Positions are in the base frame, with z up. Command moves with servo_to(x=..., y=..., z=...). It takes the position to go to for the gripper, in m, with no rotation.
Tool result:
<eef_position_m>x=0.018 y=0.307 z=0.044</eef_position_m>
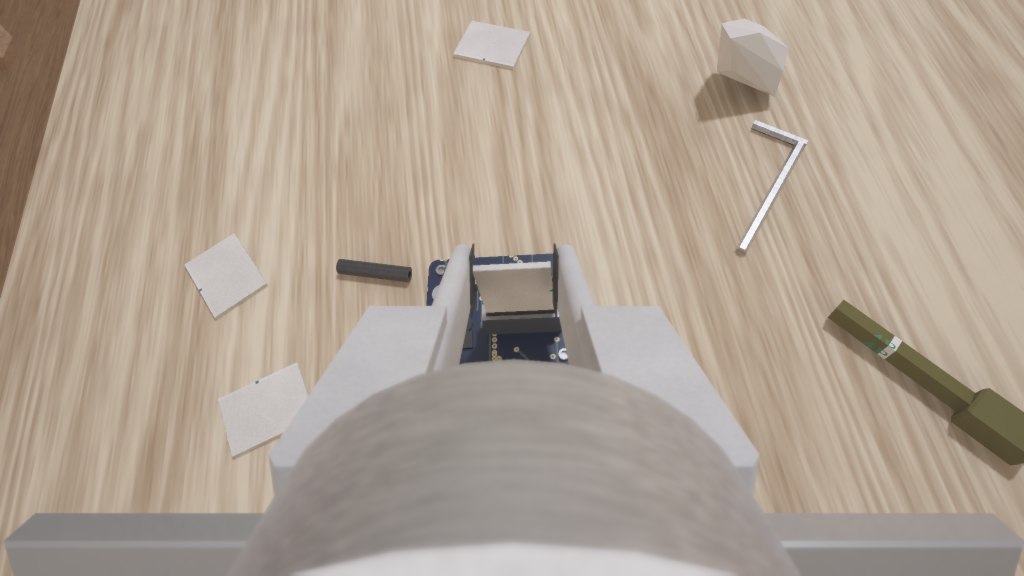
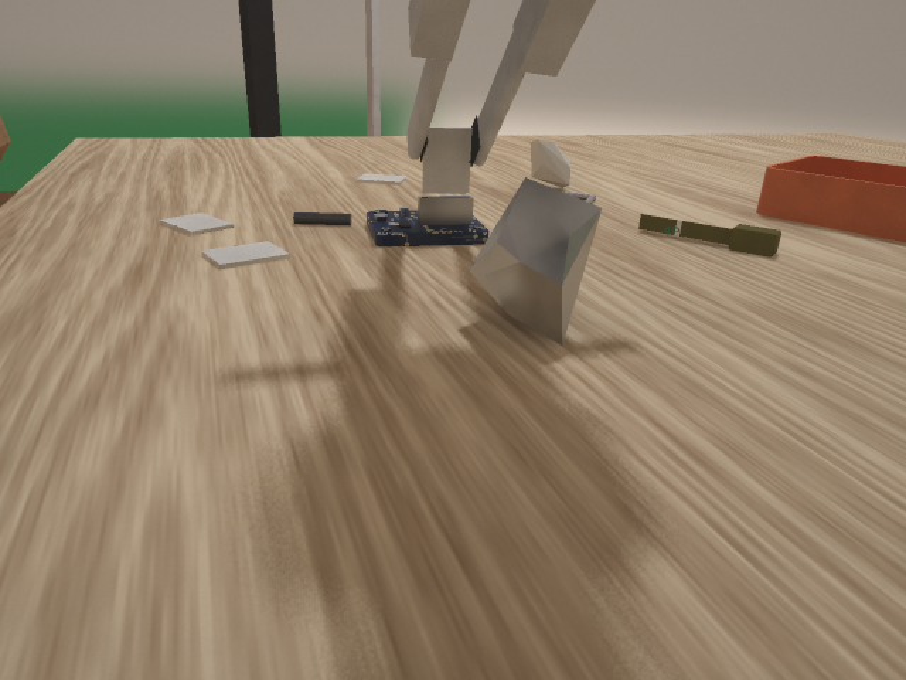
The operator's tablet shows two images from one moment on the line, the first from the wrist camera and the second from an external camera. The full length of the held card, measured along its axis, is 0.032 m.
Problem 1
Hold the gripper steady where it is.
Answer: servo_to(x=0.018, y=0.307, z=0.044)
